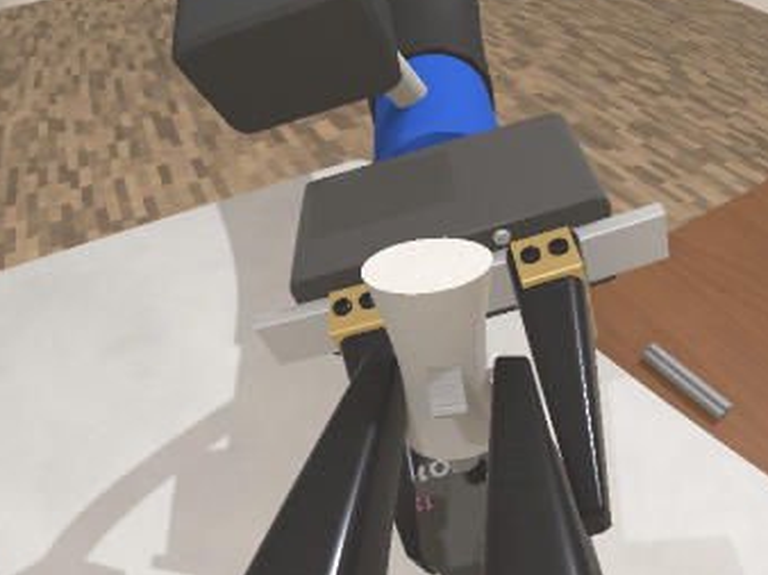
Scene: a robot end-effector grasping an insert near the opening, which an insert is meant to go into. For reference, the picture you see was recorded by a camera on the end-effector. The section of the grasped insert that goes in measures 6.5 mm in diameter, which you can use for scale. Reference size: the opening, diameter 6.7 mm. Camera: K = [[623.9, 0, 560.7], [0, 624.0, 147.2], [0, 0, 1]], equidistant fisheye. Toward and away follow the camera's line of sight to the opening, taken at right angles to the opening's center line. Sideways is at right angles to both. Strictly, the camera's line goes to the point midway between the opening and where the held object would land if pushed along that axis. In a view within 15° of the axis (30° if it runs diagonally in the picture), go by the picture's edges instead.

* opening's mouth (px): (476, 471)
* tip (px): (462, 458)
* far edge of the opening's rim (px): (470, 461)
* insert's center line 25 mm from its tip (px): (447, 383)
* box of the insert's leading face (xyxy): [446, 445, 478, 472]
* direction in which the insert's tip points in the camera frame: [-0.01, 0.86, 0.51]
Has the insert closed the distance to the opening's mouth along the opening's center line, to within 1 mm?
no
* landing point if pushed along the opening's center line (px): (477, 483)
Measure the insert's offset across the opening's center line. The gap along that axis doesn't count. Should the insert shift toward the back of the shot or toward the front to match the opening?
Toward the back
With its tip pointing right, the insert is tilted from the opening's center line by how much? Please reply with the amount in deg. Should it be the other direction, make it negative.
-9
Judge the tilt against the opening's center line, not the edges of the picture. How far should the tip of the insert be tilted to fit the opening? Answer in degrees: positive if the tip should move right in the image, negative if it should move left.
+9°
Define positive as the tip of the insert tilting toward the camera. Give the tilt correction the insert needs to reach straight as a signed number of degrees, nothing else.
7
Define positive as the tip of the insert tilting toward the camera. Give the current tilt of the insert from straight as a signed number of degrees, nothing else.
-7
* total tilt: 12°
